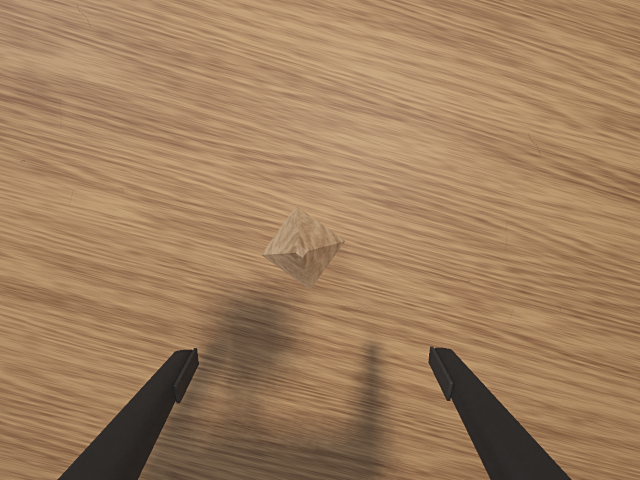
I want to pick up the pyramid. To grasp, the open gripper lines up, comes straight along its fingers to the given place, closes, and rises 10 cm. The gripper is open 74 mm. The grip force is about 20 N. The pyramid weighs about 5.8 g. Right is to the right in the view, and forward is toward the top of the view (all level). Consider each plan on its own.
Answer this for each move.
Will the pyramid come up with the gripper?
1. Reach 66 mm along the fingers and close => No
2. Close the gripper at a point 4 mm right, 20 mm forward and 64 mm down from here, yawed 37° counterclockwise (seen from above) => No
